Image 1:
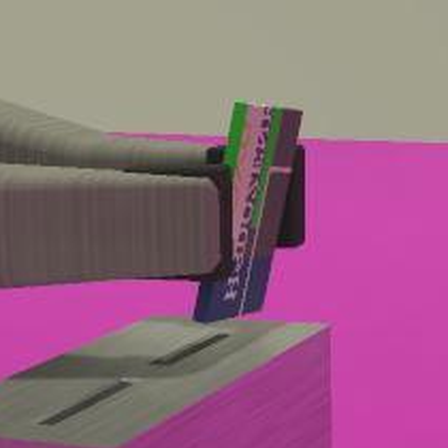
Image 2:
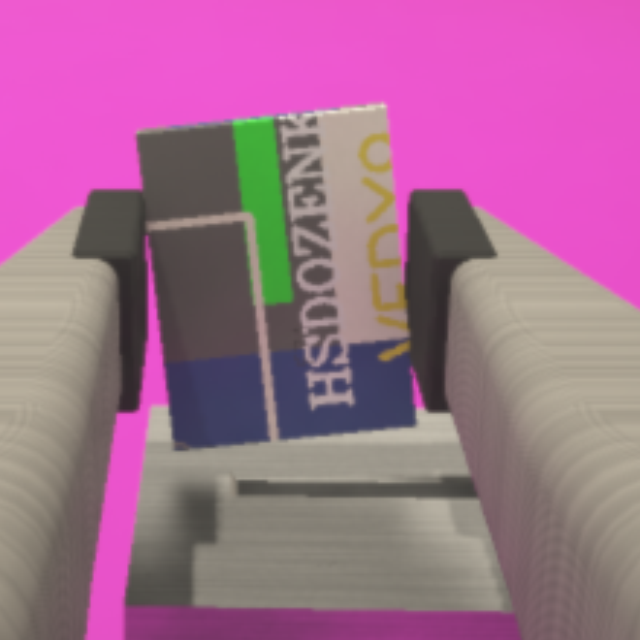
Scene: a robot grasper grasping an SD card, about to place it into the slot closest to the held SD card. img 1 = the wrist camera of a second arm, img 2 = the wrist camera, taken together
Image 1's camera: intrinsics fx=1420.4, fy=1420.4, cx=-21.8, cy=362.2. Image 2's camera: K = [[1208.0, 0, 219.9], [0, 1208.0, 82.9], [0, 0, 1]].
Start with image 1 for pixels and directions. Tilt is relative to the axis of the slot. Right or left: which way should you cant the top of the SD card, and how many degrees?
Left, 12 degrees
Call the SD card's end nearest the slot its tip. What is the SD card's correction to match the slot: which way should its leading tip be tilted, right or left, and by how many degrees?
Right, 12 degrees
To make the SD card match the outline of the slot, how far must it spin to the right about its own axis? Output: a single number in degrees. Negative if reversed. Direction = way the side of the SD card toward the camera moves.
-1
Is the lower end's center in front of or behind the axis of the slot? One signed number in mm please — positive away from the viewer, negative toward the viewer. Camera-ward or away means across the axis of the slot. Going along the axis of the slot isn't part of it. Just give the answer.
4.8
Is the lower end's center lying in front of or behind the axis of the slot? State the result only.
Behind
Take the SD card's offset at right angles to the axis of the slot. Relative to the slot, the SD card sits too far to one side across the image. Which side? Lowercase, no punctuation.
right
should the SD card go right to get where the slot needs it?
no
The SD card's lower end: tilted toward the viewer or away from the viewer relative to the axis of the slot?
Toward
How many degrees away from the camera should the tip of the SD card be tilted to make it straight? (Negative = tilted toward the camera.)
2°
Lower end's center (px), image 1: (228, 316)
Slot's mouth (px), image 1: (194, 347)
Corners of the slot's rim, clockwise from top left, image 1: (150, 364), (218, 330), (234, 331), (167, 365)
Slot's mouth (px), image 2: (362, 485)
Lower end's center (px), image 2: (294, 435)
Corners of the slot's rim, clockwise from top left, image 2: (236, 475), (486, 479), (491, 495), (236, 492)
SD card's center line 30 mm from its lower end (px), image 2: (262, 137)
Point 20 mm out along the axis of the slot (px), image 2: (370, 300)
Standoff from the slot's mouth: 3.6 mm
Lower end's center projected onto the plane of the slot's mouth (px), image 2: (294, 467)
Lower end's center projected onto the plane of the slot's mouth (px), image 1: (229, 339)
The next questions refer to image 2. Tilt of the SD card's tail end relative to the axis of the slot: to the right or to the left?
Left
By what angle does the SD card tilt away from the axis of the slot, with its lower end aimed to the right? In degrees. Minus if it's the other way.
7
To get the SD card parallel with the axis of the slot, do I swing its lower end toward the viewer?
No
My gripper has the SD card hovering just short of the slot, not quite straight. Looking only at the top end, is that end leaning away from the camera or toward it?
Away from the camera.
